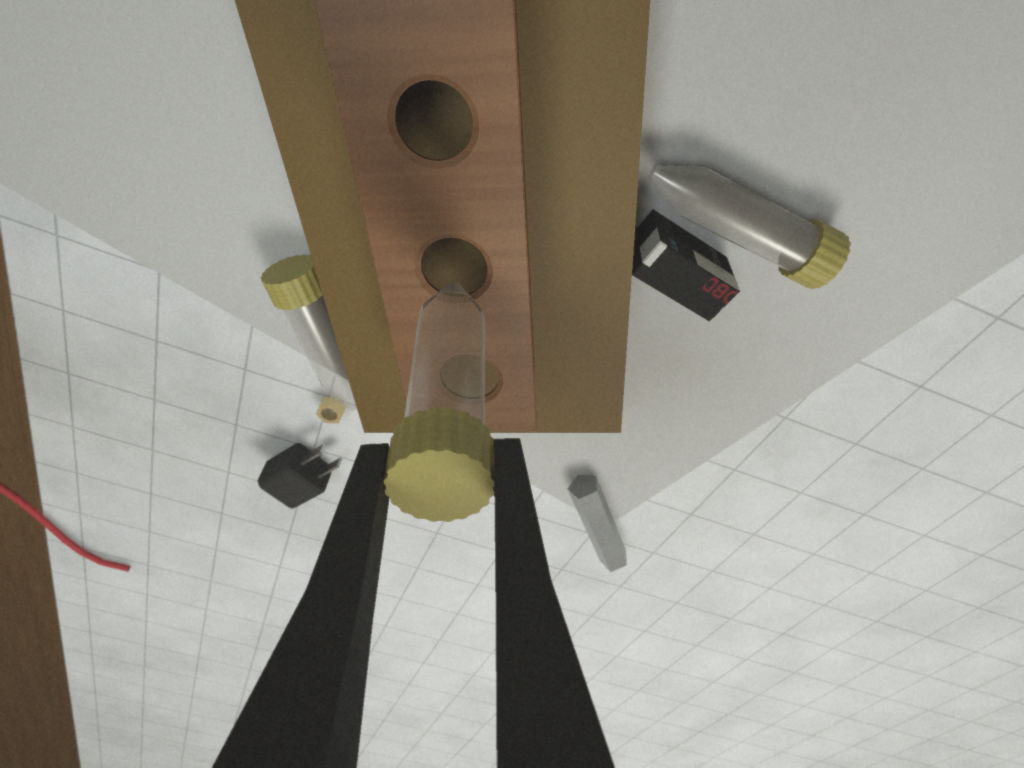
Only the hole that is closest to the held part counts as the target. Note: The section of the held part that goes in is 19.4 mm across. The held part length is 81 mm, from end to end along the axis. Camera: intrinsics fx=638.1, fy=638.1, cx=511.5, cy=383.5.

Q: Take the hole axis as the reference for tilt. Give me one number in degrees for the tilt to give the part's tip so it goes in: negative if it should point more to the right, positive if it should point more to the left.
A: -5°
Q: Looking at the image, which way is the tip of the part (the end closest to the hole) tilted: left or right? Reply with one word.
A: left
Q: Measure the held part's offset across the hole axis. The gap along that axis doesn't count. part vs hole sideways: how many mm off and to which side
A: 1.5 mm, right
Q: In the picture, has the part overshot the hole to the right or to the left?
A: It has overshot to the right.
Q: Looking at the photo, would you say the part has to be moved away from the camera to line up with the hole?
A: No
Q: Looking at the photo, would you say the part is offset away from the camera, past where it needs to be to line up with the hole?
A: Yes
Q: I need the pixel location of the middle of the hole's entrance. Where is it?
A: (453,270)
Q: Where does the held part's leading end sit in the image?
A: (453,288)
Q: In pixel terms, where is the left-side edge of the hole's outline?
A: (420,261)
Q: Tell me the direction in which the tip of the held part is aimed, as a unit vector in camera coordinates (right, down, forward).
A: [-0.03, -0.65, 0.76]
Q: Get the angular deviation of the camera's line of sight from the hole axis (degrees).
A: 32 degrees
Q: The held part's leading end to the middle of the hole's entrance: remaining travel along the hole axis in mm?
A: 6.6 mm
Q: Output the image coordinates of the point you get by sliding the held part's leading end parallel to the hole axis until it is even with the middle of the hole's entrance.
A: (456,277)
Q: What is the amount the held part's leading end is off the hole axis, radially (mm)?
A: 2.8 mm
